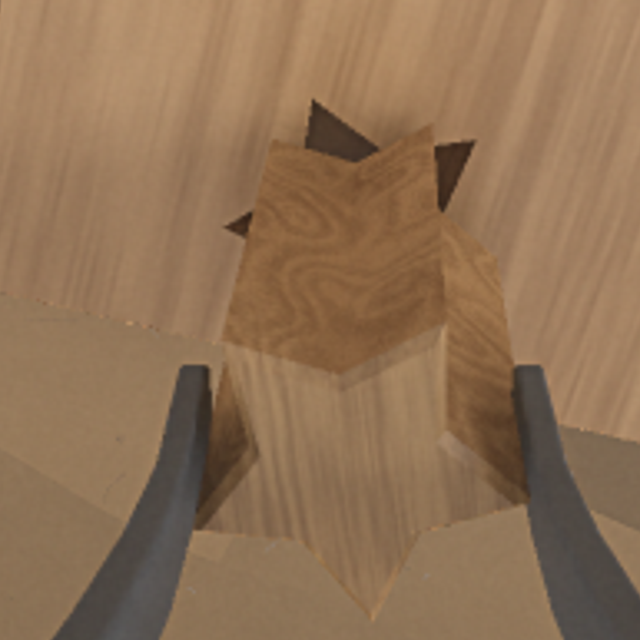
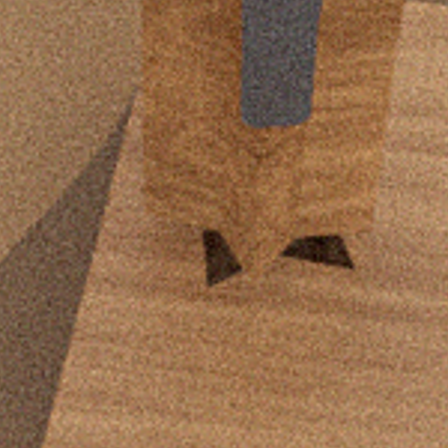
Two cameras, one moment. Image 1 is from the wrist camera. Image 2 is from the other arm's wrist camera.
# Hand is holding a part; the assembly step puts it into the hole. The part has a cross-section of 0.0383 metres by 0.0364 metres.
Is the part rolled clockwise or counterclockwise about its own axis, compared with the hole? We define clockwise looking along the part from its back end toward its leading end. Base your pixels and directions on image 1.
Counterclockwise
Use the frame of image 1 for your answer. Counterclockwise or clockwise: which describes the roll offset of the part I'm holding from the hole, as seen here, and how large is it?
Counterclockwise, 22°.
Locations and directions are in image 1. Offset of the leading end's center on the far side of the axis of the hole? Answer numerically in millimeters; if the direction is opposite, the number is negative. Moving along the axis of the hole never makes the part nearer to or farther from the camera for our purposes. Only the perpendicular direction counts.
0.6
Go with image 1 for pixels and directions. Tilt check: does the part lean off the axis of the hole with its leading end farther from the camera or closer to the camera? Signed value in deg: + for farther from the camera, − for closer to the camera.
1
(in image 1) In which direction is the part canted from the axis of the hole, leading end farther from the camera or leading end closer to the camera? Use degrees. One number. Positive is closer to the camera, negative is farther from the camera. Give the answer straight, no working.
-1
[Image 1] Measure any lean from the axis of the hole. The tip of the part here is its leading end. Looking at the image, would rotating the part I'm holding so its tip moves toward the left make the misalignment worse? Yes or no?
No
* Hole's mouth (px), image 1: [364, 221]
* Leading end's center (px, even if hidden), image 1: [365, 227]
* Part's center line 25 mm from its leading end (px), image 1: [359, 322]
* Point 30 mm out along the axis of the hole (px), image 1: [364, 341]
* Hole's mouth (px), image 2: [263, 204]
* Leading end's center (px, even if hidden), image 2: [260, 202]
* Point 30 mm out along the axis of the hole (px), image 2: [269, 70]
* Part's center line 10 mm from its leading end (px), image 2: [262, 158]
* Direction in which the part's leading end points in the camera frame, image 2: [-0.07, 0.64, 0.77]
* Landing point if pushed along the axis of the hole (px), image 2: [259, 205]
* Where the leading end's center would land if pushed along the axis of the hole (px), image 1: [365, 224]
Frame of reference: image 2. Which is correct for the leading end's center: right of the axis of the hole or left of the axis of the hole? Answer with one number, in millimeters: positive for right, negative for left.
-0.5
